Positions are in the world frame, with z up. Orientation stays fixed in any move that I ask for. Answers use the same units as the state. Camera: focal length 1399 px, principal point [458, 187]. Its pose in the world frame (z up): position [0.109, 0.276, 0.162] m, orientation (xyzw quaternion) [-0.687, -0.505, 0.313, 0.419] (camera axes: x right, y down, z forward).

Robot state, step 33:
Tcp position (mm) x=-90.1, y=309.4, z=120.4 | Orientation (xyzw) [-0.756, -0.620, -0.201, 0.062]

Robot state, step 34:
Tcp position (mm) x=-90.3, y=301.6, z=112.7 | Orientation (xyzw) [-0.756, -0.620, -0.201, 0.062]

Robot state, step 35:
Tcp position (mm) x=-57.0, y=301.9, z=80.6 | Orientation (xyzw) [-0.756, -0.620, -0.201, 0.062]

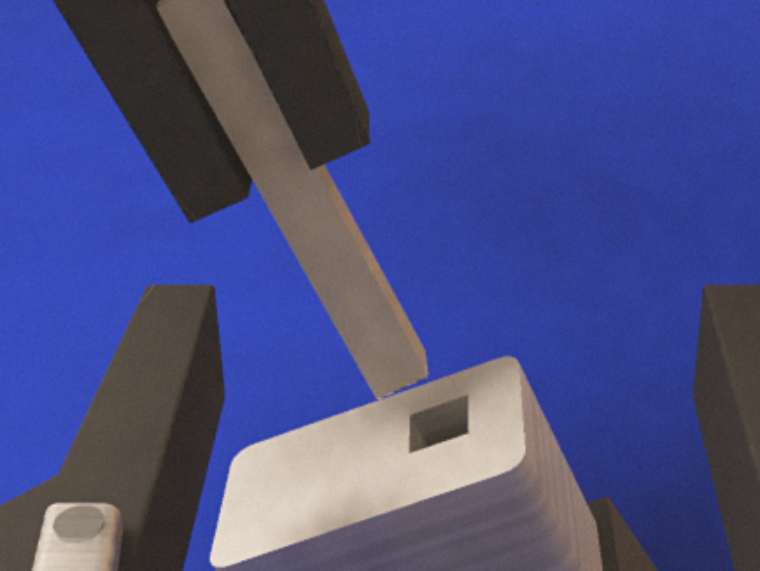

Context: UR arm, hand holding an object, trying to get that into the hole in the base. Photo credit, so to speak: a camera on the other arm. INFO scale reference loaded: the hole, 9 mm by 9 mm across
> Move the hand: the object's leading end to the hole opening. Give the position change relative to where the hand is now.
x=4.4, y=3.9, z=-5.8

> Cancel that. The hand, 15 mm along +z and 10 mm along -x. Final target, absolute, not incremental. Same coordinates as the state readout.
x=-67.0, y=301.9, z=95.6

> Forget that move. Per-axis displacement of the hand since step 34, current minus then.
x=33.3, y=0.3, z=-32.1
